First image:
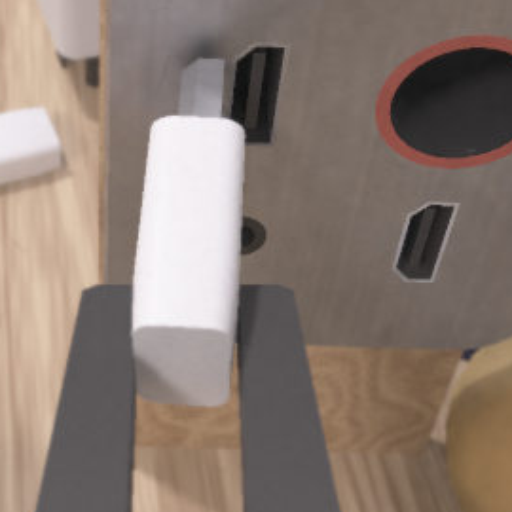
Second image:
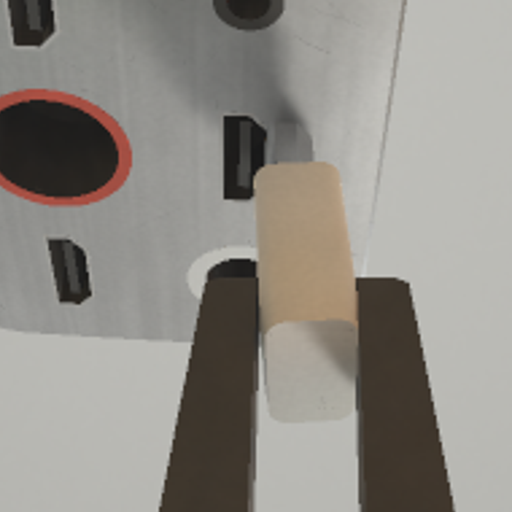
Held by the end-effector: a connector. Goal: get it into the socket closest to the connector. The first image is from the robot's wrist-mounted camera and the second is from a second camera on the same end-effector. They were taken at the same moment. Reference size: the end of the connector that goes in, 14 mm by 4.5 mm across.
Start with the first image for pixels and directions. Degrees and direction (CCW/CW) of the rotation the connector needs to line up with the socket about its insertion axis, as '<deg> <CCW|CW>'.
3.3 CW

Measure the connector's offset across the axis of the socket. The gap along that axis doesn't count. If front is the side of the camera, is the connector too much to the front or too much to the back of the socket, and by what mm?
Too much to the front, 1 mm.

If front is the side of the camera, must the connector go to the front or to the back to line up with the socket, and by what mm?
To the back, 1 mm.

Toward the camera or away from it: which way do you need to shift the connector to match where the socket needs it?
Away

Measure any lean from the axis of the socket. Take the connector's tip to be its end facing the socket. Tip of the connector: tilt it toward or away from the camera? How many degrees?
Away, 7.0°

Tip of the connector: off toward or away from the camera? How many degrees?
Toward, 7.0°

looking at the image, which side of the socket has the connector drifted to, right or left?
left

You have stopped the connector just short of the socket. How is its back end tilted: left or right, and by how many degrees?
Left, 4.3°

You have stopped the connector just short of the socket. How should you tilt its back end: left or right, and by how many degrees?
Right, 4.3°
